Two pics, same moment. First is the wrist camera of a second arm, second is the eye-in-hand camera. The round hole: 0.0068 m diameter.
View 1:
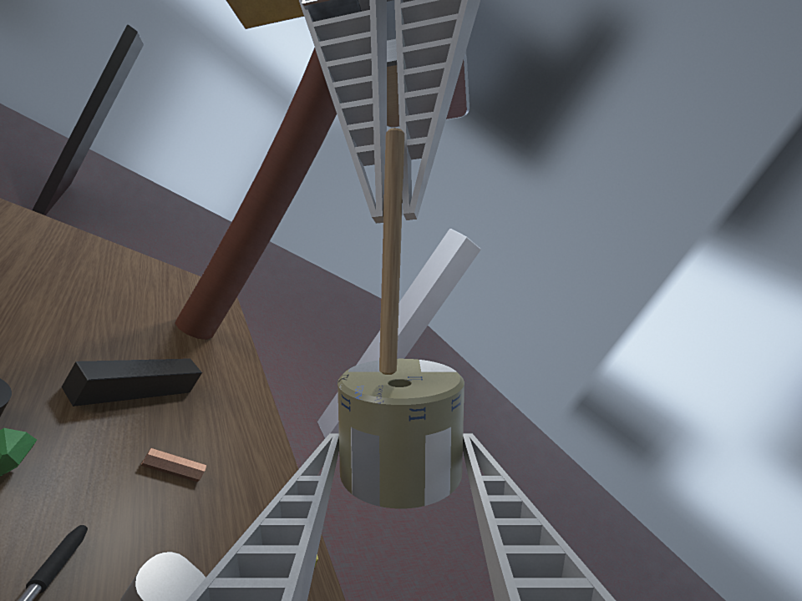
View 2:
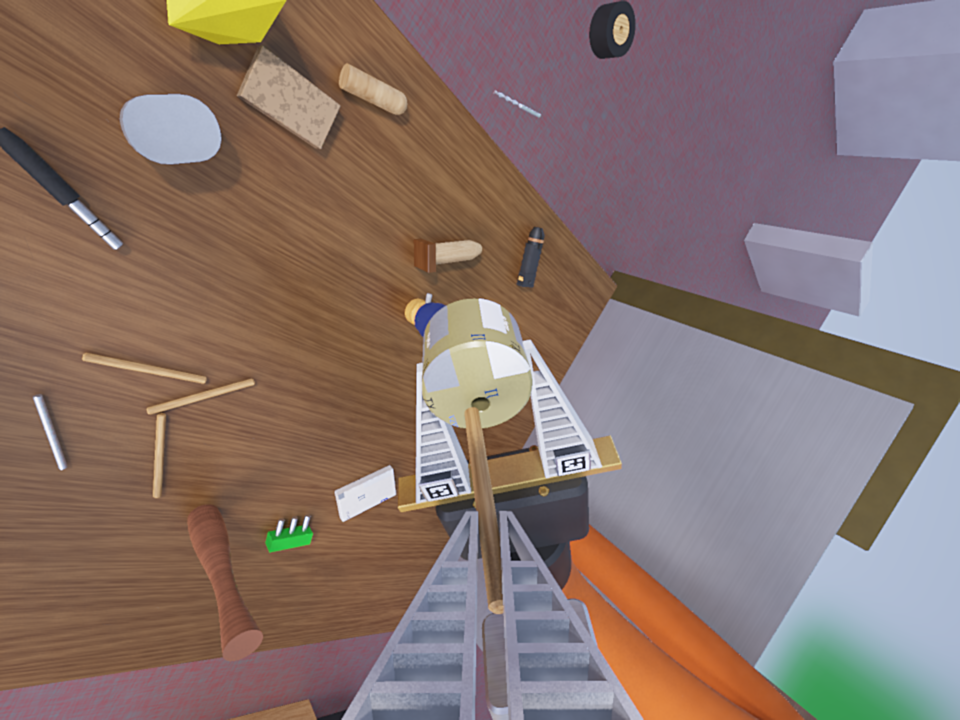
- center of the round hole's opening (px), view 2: (480, 404)
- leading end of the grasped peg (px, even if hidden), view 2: (471, 411)
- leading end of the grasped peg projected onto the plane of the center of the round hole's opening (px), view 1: (387, 382)
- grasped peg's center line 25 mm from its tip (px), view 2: (479, 464)
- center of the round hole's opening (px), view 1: (399, 382)
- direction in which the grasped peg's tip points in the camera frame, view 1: [-0.03, 0.99, 0.11]
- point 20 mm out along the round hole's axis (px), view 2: (485, 445)
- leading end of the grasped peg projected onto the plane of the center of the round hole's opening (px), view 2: (471, 405)

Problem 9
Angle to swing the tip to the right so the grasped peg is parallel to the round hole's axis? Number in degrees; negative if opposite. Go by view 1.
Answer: 2

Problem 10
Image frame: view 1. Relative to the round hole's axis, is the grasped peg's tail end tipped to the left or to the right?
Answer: right

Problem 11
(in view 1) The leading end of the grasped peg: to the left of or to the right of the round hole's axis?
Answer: left
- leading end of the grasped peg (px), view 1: (387, 373)
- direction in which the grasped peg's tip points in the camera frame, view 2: [-0.11, -0.56, 0.82]
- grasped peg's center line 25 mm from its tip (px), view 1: (390, 288)

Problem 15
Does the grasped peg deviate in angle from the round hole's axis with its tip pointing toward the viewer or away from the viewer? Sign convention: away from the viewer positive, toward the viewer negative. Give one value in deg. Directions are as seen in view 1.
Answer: -1

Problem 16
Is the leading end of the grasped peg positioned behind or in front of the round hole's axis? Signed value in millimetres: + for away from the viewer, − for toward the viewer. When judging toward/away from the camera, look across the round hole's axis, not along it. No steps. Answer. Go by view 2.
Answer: 0.2
